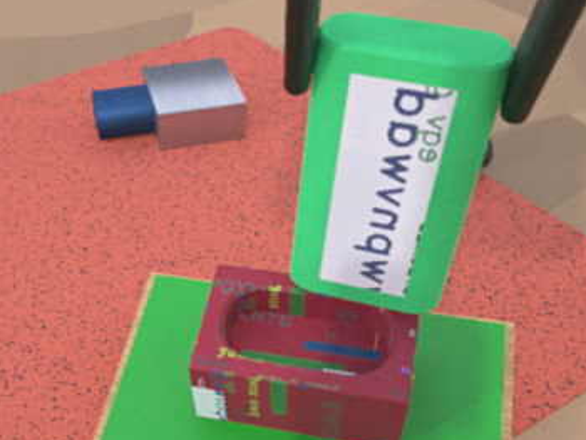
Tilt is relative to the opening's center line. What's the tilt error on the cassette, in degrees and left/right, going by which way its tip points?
3° left
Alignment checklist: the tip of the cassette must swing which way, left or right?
right
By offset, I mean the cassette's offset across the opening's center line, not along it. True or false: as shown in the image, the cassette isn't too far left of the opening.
True
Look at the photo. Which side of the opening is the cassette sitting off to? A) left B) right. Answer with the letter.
B
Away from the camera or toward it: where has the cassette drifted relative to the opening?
Away from it
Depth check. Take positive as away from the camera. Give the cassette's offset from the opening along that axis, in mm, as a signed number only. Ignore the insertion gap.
+12.4
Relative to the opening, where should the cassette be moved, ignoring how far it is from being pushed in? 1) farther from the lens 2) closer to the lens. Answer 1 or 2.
2
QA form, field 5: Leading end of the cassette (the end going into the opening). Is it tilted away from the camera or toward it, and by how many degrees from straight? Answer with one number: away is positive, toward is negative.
-12°
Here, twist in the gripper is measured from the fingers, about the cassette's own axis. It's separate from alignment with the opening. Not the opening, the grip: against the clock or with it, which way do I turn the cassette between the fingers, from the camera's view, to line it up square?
against
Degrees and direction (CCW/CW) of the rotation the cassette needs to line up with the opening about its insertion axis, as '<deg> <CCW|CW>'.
4 CCW
